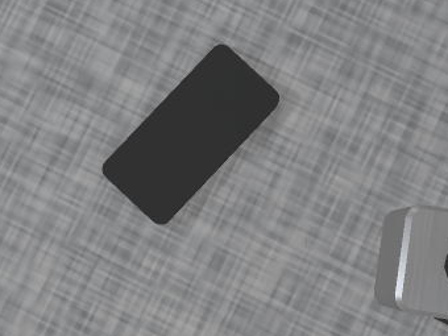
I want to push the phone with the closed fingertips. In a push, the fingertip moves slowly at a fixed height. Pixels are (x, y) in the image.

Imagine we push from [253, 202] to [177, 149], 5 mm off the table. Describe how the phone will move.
It slides, and turns clockwise by about 25° (seen from above).
